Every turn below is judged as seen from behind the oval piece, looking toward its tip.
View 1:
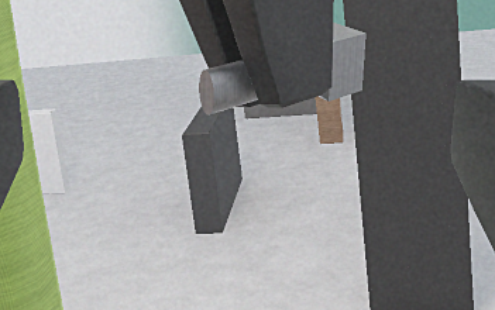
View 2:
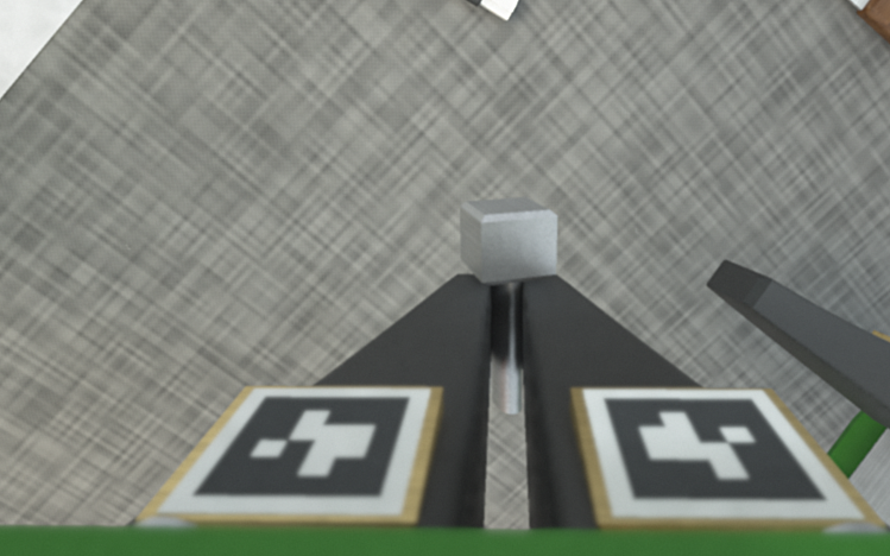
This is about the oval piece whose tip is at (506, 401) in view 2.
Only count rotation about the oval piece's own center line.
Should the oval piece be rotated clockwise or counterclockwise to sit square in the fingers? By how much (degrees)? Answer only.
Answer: 19° clockwise
